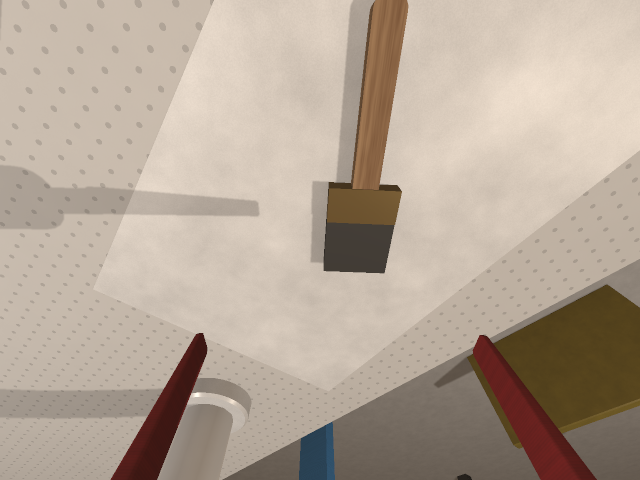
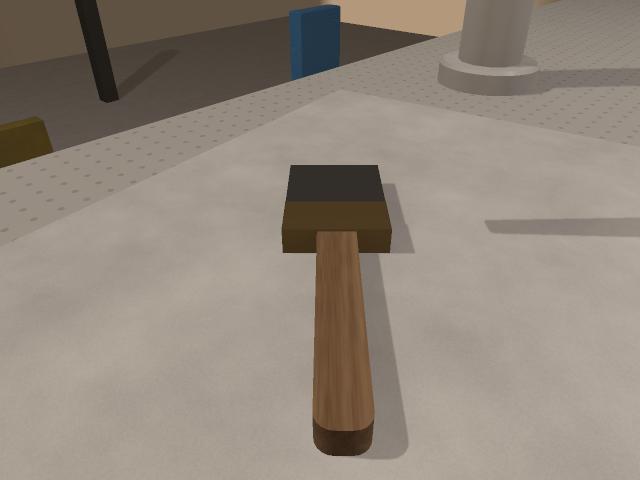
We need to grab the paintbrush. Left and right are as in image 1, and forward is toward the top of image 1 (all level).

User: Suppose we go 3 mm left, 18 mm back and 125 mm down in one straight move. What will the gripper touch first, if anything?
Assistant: The table
